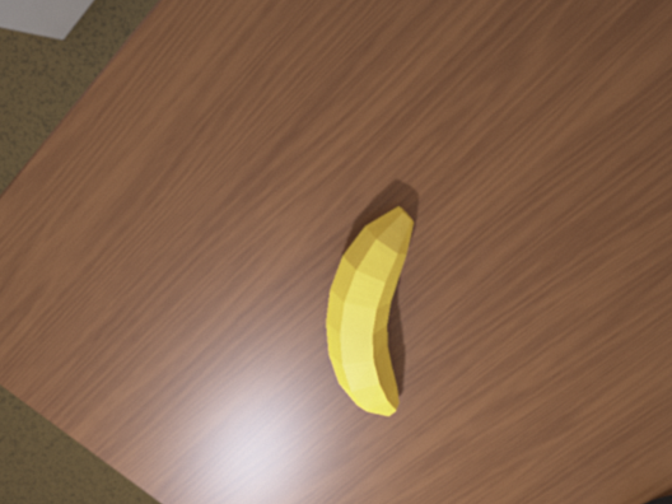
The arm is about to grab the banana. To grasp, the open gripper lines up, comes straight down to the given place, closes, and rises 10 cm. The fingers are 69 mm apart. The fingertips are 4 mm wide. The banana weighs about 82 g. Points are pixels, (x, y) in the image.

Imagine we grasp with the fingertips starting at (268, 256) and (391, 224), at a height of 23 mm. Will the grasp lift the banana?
No
